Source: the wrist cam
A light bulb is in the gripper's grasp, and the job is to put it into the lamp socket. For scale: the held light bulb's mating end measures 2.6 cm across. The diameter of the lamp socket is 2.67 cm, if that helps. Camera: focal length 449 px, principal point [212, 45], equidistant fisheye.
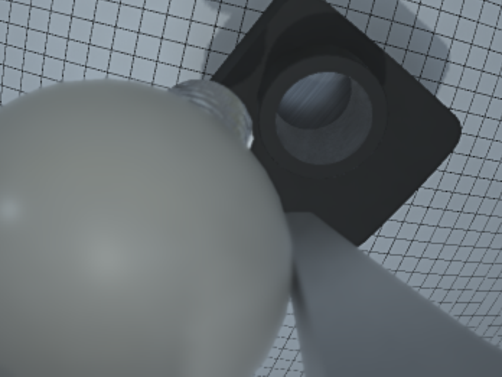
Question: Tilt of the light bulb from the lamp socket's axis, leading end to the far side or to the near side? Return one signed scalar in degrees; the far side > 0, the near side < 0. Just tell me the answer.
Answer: 3
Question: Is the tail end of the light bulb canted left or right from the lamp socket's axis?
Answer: left
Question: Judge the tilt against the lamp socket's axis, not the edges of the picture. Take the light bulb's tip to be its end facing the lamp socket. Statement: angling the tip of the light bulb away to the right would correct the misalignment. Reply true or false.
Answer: false
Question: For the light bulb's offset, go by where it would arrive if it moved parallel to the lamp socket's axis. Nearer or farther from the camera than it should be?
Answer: nearer
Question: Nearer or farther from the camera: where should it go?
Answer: farther
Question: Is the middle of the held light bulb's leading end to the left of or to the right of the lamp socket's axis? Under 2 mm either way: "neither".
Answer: left
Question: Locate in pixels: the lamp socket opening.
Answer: [324, 120]
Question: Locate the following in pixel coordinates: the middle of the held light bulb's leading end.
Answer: [202, 127]
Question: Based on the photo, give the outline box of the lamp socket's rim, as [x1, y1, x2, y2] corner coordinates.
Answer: [275, 72, 372, 164]
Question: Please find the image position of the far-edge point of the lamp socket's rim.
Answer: [327, 164]
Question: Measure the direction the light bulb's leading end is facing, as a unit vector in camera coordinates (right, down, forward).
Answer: [0.21, -0.16, 0.96]
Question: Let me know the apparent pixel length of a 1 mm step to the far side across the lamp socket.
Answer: 3.4
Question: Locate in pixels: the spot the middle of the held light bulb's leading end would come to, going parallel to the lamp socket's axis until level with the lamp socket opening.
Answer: [205, 115]
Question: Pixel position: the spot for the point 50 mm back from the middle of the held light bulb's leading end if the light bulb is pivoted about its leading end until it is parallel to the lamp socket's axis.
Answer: [170, 251]
